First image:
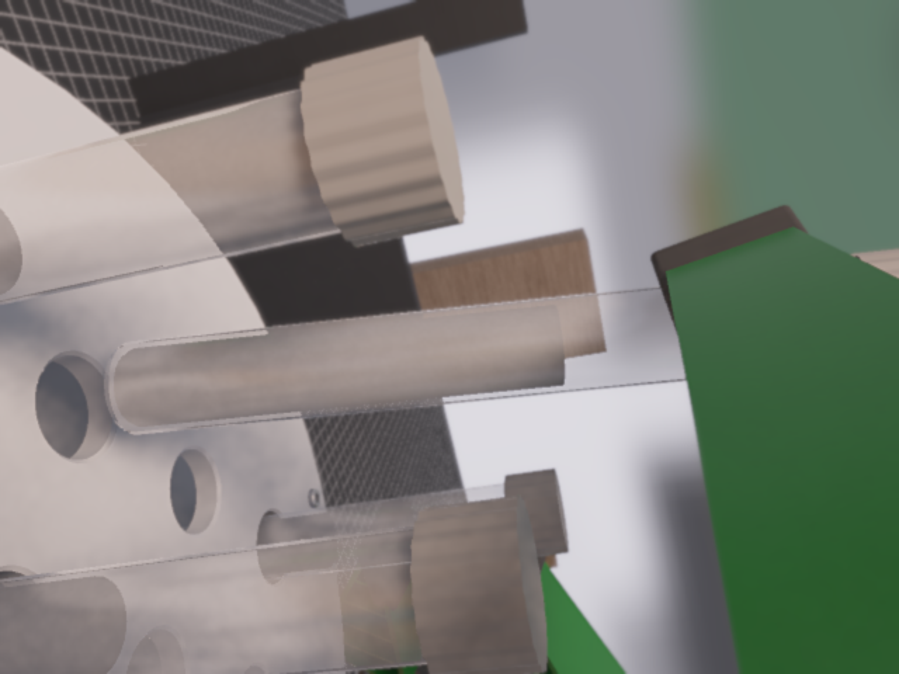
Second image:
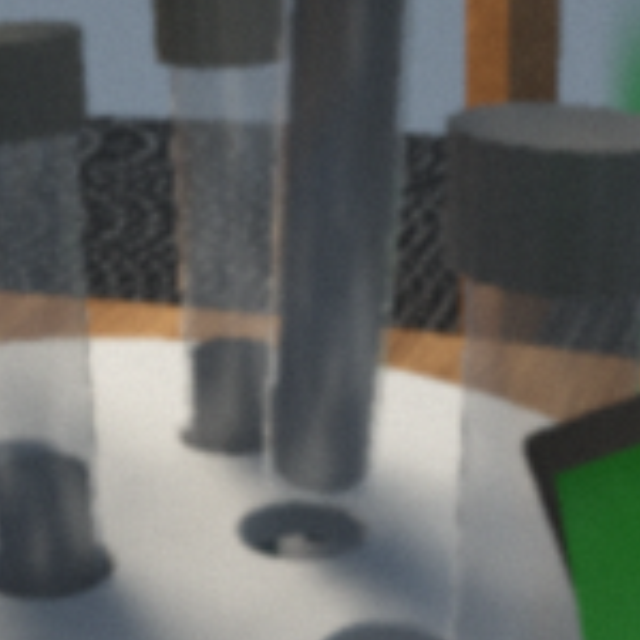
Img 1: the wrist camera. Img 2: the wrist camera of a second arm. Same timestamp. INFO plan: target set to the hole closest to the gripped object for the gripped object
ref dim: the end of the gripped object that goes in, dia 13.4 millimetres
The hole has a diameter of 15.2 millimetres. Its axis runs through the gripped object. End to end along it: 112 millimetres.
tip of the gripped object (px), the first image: (127, 388)
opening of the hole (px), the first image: (80, 406)
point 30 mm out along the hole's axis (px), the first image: (272, 372)
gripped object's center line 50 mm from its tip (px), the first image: (473, 353)
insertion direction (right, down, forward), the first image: [-0.97, 0.17, 0.18]
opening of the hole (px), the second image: (302, 529)
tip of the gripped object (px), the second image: (319, 476)
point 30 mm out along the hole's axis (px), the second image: (301, 292)
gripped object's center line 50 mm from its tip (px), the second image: (344, 72)
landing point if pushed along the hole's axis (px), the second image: (319, 528)
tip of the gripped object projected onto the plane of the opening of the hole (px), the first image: (85, 396)
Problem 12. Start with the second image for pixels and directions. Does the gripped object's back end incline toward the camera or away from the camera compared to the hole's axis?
toward
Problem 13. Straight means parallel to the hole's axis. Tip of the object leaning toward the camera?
No
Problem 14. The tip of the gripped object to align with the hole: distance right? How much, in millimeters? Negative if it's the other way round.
-2
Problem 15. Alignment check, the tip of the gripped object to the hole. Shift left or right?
left
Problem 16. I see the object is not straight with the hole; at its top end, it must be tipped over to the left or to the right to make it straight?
It must be tipped to the left.
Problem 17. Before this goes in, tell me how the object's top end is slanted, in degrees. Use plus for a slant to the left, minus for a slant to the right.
-3°
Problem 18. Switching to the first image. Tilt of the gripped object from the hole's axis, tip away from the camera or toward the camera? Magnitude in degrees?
toward, 7°
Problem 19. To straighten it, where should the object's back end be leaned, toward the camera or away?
It should be leaned toward the camera.
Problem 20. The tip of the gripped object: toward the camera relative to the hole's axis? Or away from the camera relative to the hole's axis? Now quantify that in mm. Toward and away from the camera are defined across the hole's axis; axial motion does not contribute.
away, 1 mm
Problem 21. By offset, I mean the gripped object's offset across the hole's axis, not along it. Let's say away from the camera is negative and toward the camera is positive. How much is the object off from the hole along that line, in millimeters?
-1 mm
